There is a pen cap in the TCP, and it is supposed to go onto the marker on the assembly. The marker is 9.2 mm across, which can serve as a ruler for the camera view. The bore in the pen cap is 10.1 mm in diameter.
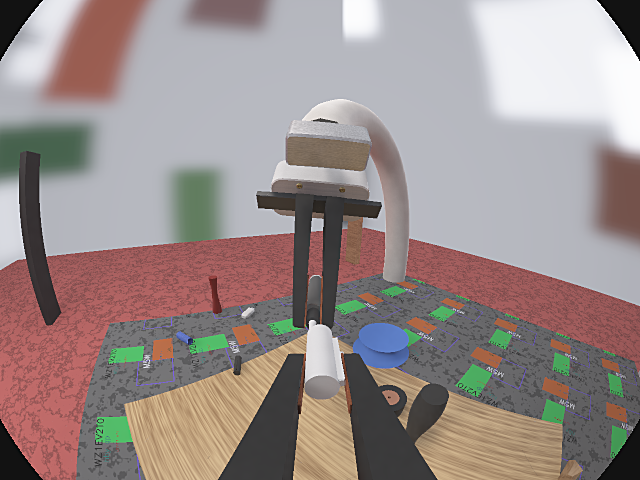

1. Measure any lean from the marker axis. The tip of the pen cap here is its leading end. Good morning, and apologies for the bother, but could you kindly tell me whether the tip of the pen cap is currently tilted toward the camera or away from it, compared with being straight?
Toward

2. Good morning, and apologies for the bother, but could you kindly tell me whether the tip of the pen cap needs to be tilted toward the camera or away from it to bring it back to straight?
Away

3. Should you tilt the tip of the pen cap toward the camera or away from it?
away

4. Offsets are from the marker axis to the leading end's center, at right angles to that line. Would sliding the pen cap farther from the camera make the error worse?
No

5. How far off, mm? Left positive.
-4.1 mm

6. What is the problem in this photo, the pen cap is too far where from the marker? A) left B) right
B

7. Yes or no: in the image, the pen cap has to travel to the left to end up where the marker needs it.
Yes

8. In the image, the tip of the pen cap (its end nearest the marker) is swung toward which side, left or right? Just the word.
left
